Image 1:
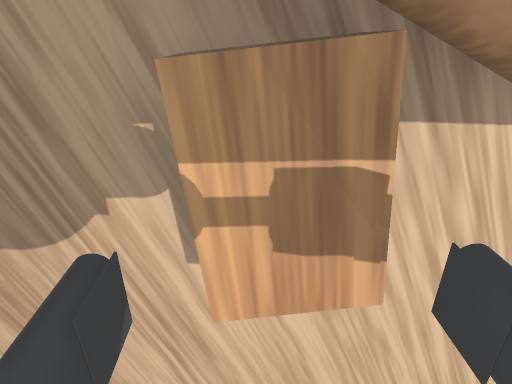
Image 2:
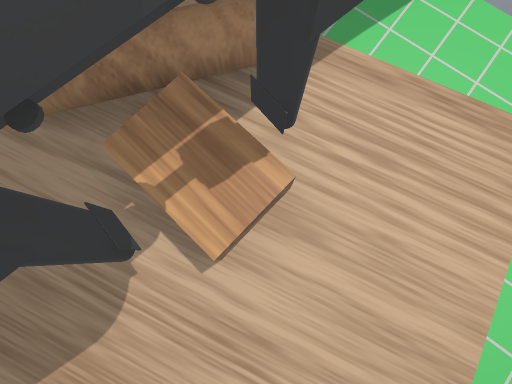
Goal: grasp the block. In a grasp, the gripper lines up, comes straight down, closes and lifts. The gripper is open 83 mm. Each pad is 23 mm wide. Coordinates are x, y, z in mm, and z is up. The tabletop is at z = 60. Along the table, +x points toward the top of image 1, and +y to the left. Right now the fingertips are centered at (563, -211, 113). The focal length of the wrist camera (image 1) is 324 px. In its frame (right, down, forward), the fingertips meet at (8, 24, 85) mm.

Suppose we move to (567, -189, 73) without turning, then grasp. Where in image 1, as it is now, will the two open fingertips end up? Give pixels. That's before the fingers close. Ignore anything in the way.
(96, 203) and (324, 198)

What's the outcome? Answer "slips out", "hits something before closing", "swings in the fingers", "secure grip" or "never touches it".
hits something before closing

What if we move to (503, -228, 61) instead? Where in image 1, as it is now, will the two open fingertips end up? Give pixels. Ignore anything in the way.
(217, 308) and (385, 302)

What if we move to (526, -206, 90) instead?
(148, 323) and (370, 315)

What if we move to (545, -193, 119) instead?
(58, 356) and (369, 344)

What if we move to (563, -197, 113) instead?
(68, 289) and (387, 280)

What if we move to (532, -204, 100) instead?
(130, 335) and (376, 326)
